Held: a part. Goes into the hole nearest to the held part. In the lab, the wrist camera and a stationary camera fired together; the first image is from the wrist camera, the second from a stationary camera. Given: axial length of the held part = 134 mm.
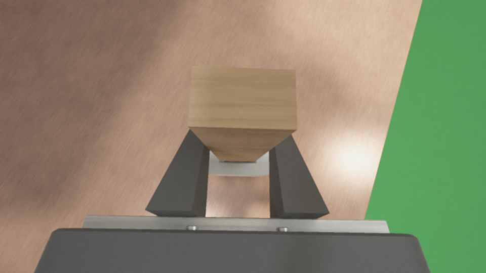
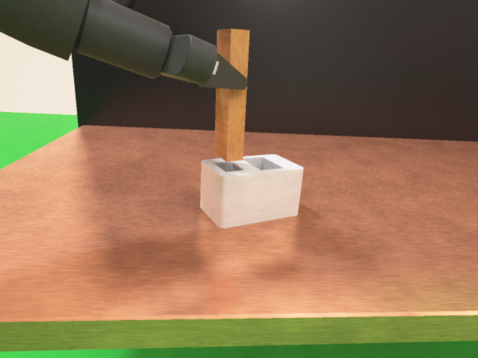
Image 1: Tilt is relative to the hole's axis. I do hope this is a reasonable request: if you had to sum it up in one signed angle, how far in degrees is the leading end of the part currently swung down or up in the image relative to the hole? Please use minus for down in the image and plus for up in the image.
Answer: +1.5°
